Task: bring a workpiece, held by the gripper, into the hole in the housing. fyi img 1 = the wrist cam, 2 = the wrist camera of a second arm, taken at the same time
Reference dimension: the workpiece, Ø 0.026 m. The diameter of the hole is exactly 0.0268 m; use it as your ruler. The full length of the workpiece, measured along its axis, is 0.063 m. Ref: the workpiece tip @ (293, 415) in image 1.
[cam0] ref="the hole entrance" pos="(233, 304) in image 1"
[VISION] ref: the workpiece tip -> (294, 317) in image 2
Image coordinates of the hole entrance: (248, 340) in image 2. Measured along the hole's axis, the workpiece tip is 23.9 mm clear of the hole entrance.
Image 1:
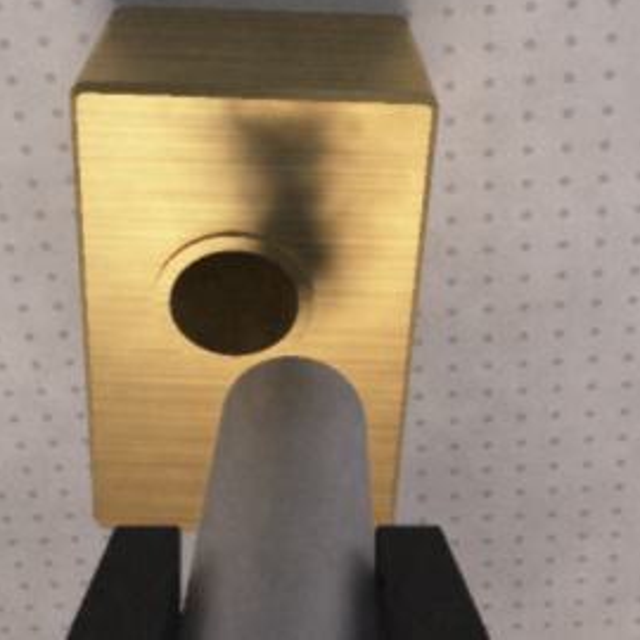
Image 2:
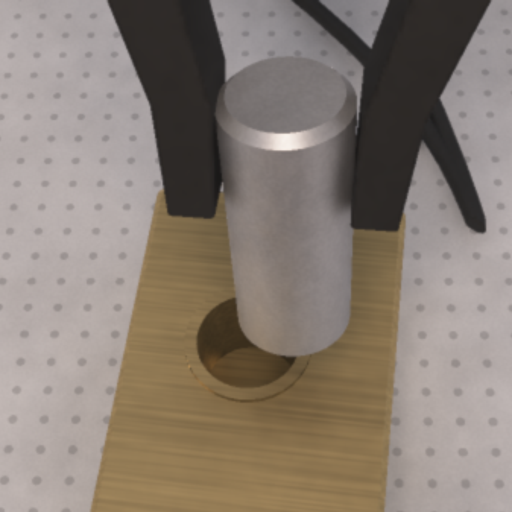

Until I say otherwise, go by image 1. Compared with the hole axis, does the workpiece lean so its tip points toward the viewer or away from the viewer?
Away
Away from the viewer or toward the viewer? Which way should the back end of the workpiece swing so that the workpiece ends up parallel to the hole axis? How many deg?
11 degrees away
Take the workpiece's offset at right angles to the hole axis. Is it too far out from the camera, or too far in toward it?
Too far out from the camera, 4.2 mm.
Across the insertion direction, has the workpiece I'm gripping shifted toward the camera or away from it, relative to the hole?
It has shifted away from the camera.
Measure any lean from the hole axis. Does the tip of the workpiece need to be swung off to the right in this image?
No.
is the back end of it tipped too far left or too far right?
left
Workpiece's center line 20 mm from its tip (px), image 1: (288, 496)
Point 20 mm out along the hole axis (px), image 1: (227, 378)
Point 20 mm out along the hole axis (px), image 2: (245, 303)
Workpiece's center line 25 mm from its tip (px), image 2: (291, 242)
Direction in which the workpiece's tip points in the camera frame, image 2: [0.06, 0.60, 0.80]
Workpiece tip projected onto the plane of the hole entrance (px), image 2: (293, 360)
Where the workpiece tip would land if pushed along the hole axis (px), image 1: (292, 323)
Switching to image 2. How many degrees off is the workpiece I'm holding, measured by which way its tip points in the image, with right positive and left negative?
2°
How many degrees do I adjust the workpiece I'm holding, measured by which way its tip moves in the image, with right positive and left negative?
-2°
